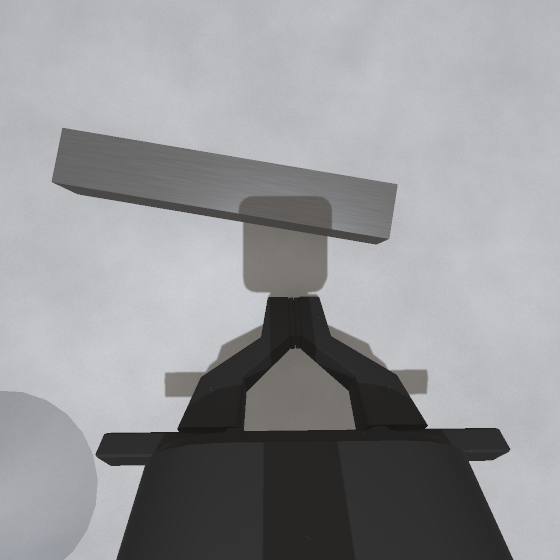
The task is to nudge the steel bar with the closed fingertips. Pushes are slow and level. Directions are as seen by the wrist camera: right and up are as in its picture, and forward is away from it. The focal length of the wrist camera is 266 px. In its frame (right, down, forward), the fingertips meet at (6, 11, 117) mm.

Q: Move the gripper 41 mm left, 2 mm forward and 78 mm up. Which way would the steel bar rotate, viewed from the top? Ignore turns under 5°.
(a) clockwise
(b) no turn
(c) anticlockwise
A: c

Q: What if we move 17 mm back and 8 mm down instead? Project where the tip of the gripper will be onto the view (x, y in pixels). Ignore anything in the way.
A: (295, 330)

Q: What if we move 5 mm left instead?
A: (281, 304)
